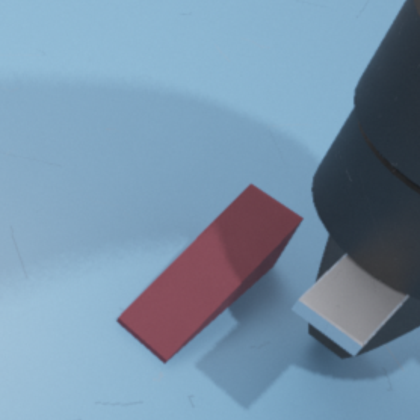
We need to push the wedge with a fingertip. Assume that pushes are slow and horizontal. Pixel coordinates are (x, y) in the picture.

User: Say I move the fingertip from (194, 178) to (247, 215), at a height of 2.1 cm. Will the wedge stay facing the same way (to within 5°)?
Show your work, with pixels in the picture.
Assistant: In the picture, it goes mostly right.
The center of mass is at (220, 264). Projected to the push's height, it's at (230, 247).
The push's line passes above the center of mass.
Pushing right, above the center of mass, turns it clockwise.
Answer: No.
